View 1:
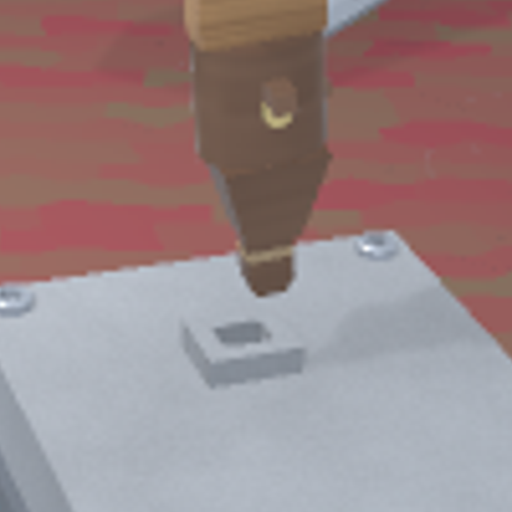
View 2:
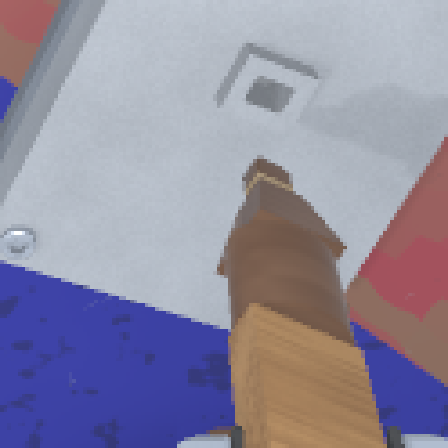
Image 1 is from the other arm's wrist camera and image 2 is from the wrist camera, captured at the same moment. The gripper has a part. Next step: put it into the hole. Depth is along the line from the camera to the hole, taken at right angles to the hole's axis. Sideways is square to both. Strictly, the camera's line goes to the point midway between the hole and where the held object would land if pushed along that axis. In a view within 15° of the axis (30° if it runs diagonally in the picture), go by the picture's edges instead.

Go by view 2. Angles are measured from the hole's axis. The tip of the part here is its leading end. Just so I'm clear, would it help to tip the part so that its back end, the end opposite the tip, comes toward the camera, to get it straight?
No
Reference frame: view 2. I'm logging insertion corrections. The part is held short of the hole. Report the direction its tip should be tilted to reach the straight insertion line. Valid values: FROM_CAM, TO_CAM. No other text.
TO_CAM
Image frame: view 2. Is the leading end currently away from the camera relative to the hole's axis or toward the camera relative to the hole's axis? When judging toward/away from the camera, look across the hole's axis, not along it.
away
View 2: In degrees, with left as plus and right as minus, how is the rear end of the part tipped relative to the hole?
+6°
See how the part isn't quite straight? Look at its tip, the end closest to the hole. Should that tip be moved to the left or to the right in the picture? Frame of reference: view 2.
Left
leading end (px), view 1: [268, 288]
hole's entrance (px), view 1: [243, 333]
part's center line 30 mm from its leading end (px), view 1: [259, 90]
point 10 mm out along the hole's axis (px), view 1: [246, 270]
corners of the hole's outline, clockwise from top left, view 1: [210, 327], [260, 319], [275, 338], [224, 347]
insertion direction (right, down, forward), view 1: [-0.07, 0.89, 0.46]
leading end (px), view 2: [264, 167]
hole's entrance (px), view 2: [269, 95]
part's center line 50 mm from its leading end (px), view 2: [307, 416]
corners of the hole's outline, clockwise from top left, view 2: [258, 75], [296, 89], [281, 115], [243, 101]
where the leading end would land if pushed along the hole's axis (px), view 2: [251, 129]
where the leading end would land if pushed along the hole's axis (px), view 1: [263, 359]
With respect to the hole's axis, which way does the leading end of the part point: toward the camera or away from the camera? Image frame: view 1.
away
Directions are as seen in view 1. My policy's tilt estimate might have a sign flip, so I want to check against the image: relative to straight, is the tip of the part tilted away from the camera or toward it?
The tip is tilted away from the camera.
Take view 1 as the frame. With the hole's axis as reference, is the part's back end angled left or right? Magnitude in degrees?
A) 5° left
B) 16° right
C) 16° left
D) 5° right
A
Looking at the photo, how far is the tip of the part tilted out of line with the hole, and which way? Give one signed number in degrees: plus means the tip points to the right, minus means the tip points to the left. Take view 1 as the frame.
5°
